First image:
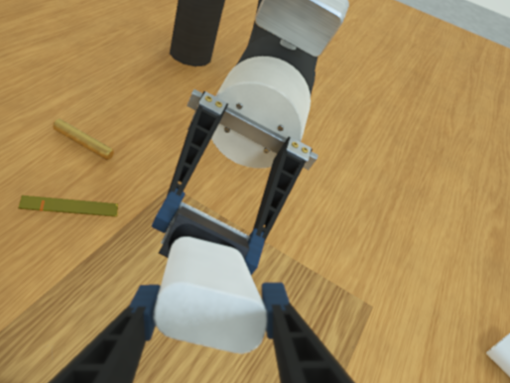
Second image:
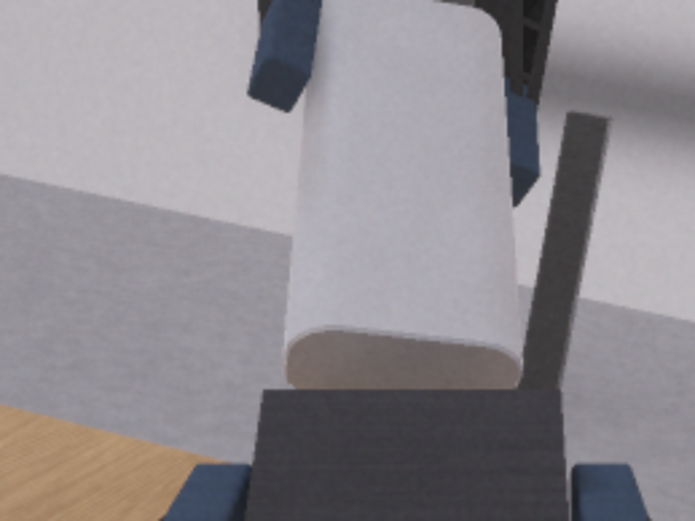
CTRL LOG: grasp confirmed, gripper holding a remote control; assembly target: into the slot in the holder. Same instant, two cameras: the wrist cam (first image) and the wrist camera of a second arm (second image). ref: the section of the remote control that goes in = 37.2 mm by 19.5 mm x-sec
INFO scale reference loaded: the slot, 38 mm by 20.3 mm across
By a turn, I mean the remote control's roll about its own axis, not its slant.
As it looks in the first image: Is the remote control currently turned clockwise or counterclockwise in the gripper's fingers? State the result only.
Clockwise
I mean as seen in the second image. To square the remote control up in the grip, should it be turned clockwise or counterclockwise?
Clockwise
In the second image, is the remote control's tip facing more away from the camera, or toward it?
Toward
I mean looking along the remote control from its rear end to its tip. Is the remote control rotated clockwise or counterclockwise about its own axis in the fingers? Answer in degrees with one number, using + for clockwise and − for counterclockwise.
16.4
